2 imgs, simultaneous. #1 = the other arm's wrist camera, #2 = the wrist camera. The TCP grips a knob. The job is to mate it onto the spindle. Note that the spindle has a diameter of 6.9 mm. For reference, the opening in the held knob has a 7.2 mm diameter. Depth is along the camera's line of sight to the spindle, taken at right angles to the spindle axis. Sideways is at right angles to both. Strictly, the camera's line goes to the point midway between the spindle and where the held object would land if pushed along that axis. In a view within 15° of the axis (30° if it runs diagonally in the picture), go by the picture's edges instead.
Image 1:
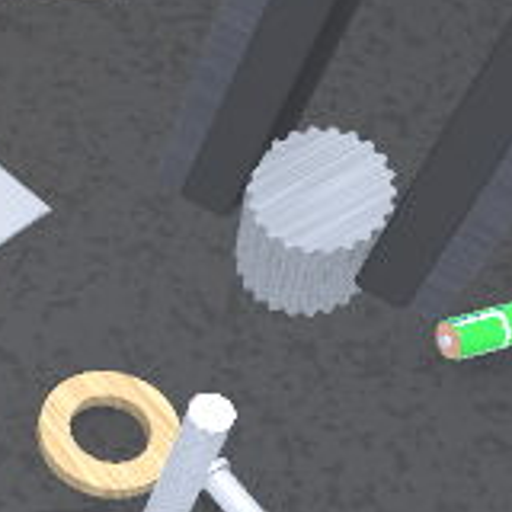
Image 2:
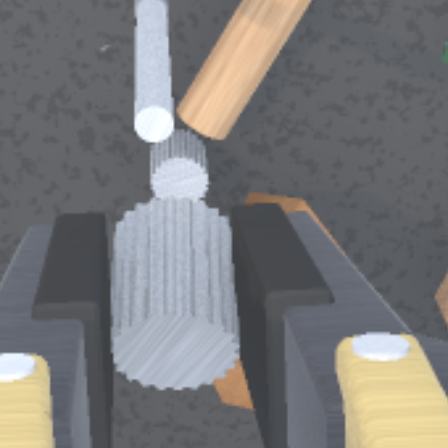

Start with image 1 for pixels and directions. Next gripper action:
Tilt the knob's tail end 4.4° to the right and 18.0° away from the viewer, pivoting on its leading end. Move the knob 2.4 mm to the left. Then guide it straight on.
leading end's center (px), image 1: (302, 257)
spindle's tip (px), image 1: (212, 411)
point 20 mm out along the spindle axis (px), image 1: (246, 336)
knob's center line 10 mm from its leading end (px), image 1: (311, 224)
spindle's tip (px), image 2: (154, 124)
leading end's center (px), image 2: (173, 237)
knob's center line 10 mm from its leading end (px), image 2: (173, 293)
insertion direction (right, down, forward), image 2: [0.01, -0.41, 0.91]
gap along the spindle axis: 39.5 mm
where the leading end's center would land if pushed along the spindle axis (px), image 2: (167, 123)
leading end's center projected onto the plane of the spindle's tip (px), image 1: (226, 419)
